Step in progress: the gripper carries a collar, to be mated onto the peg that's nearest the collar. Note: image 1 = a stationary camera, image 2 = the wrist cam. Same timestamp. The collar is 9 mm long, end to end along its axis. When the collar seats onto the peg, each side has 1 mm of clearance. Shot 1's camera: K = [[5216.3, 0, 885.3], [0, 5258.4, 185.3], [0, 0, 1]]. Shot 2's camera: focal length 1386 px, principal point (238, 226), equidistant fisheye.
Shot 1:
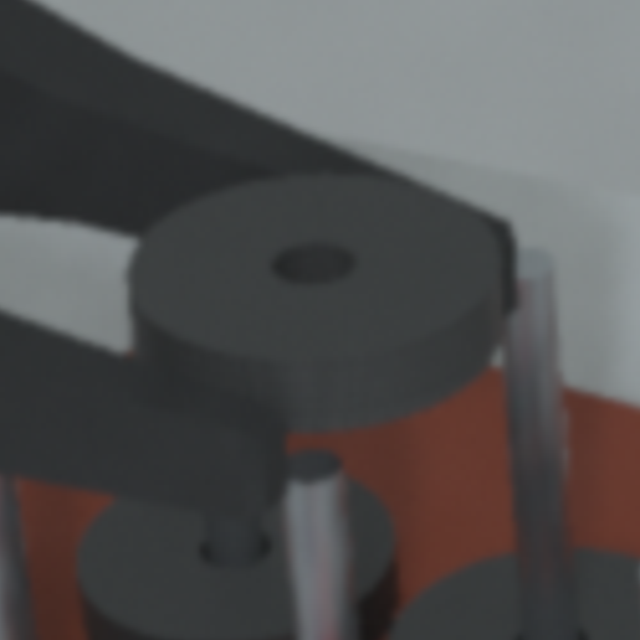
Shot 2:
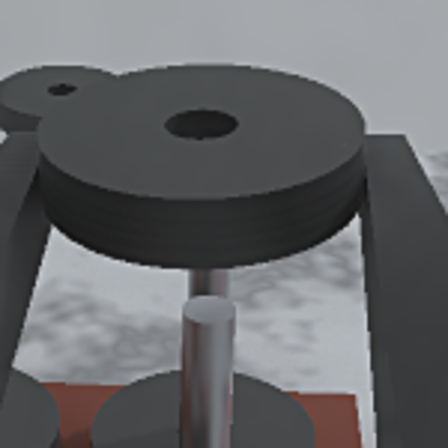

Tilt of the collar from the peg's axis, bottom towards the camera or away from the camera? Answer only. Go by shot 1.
towards
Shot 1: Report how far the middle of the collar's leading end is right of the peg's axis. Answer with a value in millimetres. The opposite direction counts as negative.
2.1
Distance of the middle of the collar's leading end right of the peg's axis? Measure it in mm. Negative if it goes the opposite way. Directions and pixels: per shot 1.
2.1
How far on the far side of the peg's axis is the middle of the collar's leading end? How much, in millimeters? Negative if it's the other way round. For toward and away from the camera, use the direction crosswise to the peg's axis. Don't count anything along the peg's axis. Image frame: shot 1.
0.2
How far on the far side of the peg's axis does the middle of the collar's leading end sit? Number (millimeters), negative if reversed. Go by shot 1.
0.2
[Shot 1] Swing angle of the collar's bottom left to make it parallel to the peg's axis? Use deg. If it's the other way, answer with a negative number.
-2
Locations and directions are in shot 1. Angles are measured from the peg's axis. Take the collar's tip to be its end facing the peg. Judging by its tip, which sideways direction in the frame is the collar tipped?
Left
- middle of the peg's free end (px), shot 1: (310, 466)
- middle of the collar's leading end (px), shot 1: (318, 337)
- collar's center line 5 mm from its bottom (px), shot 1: (315, 297)
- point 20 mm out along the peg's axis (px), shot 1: (296, 312)
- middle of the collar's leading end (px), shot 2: (202, 190)
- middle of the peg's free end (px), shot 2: (209, 309)
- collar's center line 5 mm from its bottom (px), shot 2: (201, 154)
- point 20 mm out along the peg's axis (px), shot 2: (214, 171)
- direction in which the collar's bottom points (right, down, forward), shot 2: [0.01, 0.88, 0.47]
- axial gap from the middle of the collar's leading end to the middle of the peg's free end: 16.4 mm
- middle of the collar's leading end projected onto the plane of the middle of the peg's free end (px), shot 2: (198, 302)
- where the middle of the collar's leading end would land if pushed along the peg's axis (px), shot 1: (330, 463)
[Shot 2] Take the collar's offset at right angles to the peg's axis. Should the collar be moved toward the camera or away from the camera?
toward the camera
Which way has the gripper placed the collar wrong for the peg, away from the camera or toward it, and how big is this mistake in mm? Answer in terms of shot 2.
Away from the camera, 1.6 mm.
